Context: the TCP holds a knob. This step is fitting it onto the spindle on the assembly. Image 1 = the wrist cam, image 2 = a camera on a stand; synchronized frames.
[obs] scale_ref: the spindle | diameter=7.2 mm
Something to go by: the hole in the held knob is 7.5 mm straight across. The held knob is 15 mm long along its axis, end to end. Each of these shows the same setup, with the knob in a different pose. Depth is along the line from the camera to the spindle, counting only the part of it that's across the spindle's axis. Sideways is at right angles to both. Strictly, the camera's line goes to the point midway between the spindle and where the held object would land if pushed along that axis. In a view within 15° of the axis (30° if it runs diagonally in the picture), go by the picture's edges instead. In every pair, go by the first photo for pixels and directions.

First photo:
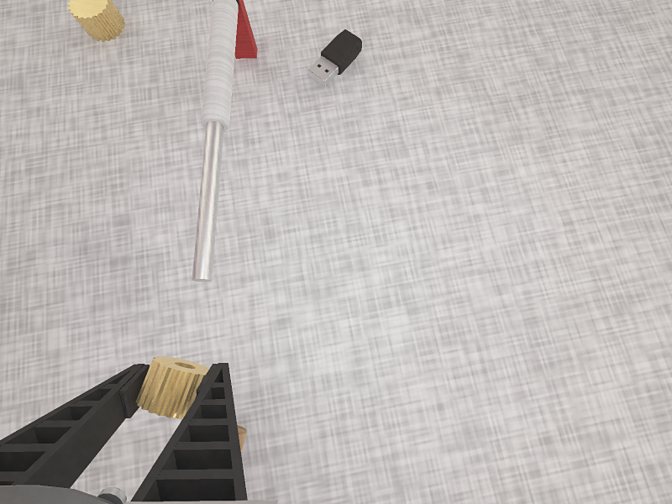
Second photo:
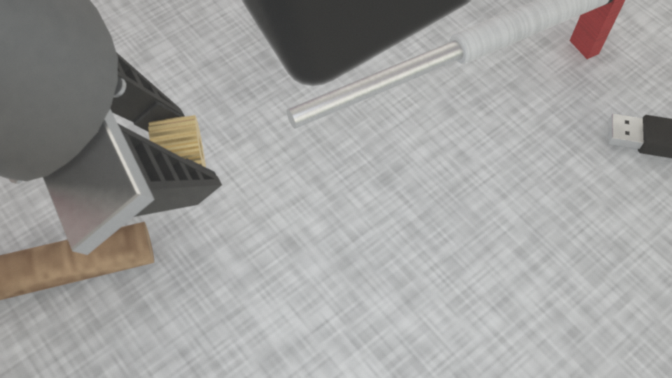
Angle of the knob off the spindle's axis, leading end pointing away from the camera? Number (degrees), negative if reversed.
-8

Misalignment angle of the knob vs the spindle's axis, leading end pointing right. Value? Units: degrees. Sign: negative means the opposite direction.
15

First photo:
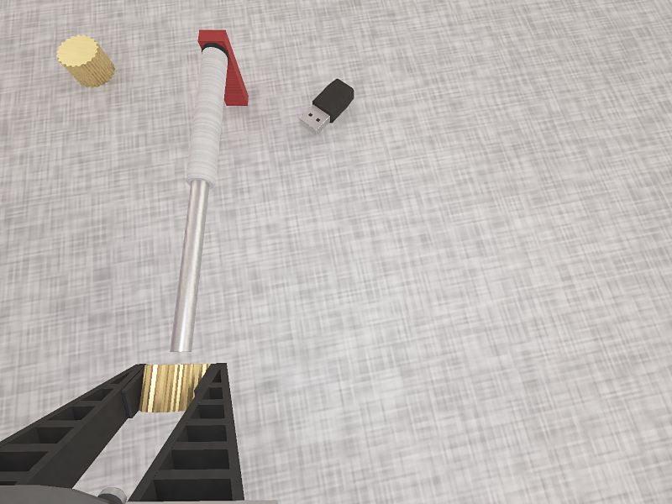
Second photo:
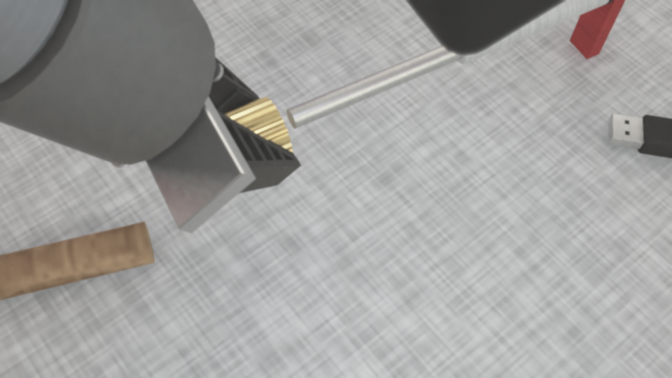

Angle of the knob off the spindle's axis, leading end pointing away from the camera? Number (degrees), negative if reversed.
-1

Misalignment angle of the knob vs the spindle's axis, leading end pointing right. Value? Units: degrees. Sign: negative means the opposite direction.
0
